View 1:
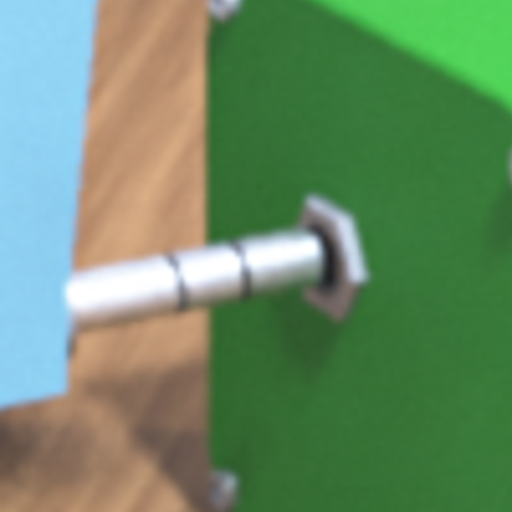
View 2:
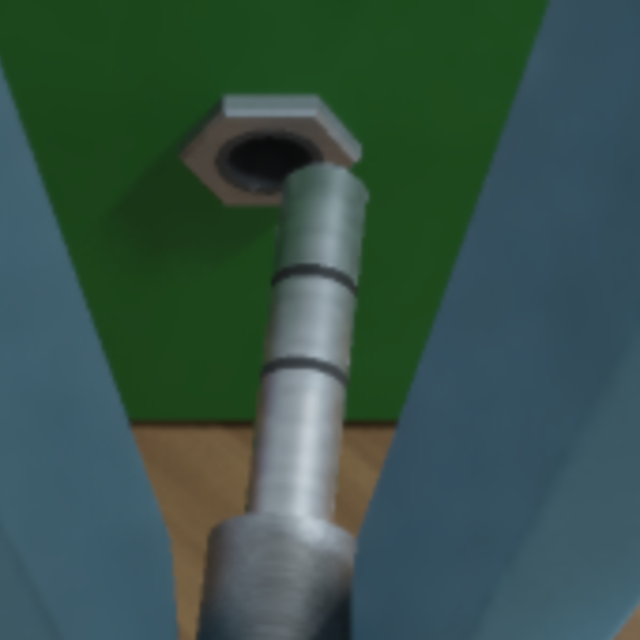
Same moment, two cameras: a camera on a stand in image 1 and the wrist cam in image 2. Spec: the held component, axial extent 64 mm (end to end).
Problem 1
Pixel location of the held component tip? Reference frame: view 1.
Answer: (314,256)

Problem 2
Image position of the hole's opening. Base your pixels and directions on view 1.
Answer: (321,260)

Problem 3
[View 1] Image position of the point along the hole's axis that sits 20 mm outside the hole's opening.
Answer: (161,294)

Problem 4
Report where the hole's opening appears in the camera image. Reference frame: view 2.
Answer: (269,162)

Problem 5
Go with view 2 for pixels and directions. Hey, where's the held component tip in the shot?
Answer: (325,180)

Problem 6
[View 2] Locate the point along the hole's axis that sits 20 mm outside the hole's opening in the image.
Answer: (269,394)

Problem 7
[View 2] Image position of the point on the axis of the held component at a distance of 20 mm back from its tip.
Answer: (299,421)

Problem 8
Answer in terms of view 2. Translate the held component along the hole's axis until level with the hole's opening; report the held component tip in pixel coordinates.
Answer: (325,141)

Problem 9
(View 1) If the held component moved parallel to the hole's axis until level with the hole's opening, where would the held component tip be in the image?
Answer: (341,250)

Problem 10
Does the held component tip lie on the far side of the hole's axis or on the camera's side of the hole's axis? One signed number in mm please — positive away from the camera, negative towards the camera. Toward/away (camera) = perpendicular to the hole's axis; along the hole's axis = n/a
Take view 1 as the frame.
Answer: -4.9

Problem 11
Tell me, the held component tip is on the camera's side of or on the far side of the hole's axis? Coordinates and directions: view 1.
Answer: camera's side

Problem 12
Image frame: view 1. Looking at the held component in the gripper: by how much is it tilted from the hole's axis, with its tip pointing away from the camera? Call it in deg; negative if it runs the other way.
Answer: -6
